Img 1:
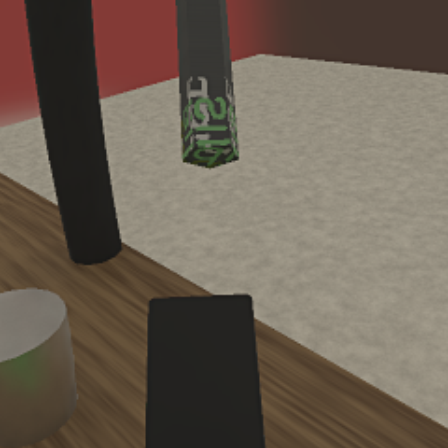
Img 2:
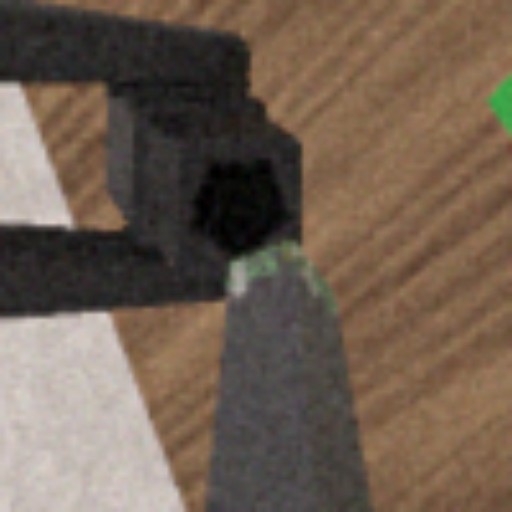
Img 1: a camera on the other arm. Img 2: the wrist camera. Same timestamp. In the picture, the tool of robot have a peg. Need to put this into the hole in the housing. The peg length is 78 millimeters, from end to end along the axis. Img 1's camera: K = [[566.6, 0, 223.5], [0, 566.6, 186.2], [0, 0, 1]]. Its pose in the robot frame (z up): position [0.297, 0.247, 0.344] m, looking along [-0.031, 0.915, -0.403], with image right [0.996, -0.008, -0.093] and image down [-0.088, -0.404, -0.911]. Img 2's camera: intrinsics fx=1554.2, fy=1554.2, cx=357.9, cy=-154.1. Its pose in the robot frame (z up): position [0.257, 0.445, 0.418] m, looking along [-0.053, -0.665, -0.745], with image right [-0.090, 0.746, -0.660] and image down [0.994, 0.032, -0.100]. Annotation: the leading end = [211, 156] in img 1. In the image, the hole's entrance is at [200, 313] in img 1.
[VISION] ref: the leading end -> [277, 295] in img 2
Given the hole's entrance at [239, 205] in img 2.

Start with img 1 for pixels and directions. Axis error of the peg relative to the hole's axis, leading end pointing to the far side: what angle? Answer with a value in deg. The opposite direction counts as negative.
13

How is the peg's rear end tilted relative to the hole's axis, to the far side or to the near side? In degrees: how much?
13 degrees to the near side

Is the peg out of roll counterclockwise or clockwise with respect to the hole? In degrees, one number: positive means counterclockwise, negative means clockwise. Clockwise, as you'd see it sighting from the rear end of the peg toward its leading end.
19

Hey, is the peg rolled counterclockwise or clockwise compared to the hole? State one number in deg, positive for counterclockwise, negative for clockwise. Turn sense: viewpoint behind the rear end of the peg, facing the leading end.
19

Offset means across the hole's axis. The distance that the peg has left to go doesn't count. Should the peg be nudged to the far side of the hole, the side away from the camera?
Yes
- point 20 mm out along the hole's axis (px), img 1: [197, 205]
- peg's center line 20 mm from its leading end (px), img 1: [205, 62]
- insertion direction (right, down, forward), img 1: [0.06, 0.82, -0.56]
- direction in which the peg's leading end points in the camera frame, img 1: [0.07, 0.93, -0.36]
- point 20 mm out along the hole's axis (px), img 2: [281, 244]
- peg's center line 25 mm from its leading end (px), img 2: [279, 373]
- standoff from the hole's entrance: 29 mm
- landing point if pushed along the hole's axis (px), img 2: [218, 232]
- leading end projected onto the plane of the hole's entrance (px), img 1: [219, 306]

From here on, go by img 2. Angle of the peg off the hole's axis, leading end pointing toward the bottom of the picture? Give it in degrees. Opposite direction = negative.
1

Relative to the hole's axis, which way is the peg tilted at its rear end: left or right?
left

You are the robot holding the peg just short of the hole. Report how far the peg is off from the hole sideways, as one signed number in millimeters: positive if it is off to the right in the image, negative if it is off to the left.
-2 mm
